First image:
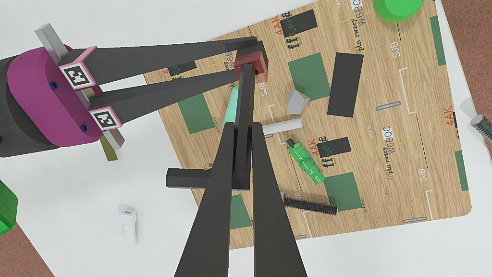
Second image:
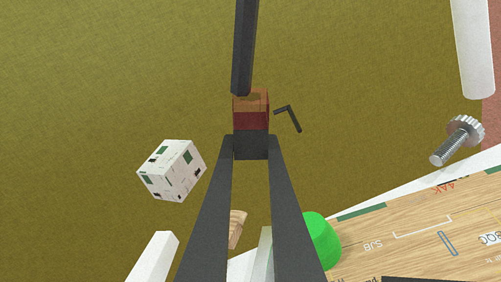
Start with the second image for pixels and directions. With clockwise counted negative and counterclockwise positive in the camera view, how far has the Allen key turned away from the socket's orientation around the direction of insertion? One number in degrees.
-19°

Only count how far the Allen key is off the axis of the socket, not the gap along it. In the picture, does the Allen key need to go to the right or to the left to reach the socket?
It needs to go to the right.

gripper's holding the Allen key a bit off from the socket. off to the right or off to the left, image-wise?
to the left

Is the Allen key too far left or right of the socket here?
left

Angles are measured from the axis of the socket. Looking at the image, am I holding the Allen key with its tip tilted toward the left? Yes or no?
Yes
